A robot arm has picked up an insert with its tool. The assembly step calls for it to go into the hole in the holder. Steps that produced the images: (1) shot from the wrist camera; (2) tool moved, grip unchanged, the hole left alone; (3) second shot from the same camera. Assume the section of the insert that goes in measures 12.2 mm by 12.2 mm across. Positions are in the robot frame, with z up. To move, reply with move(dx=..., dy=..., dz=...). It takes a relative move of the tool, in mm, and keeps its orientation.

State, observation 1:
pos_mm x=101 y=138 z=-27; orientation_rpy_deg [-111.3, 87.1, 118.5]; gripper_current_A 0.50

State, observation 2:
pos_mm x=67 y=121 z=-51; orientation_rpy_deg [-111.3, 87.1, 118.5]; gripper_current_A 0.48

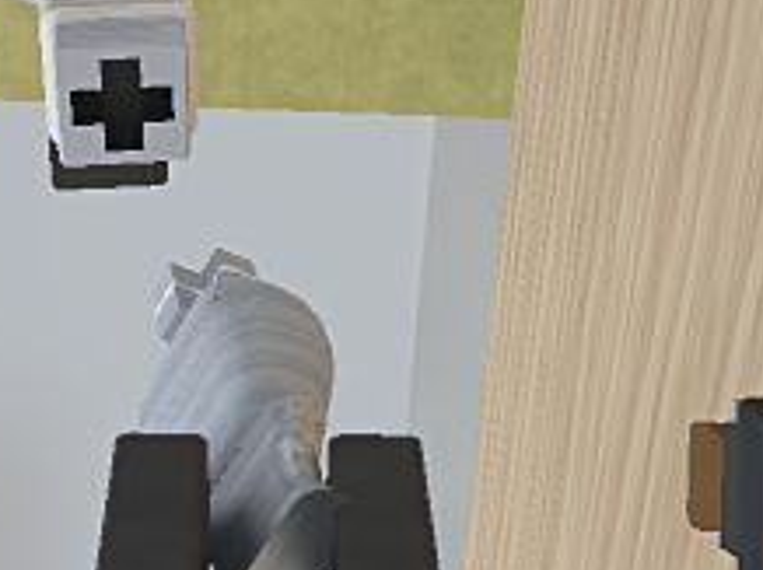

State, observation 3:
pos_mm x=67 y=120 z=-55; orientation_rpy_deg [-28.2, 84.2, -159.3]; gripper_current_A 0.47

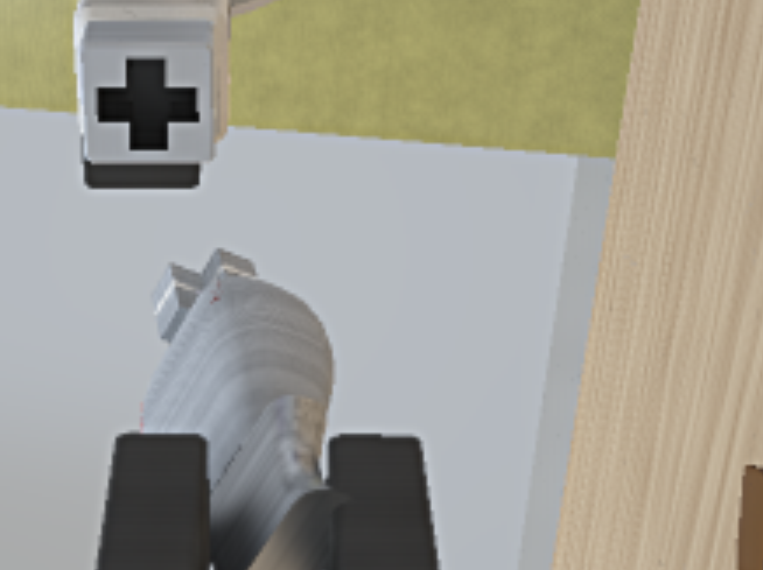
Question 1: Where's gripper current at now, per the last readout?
0.47 A
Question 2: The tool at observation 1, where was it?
x=101 y=138 z=-27
